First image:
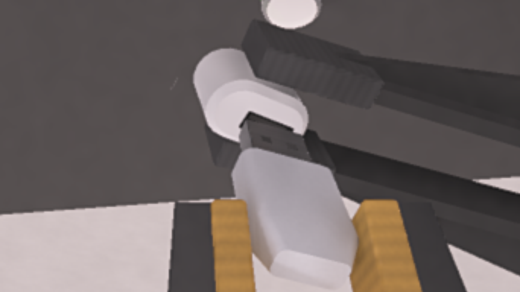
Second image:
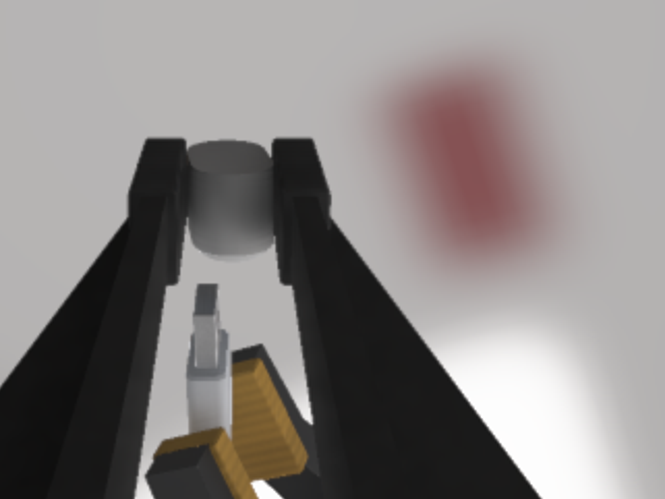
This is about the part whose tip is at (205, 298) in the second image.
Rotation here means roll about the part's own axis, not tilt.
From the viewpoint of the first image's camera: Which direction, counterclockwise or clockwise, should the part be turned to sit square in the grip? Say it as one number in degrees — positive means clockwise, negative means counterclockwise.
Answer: -17
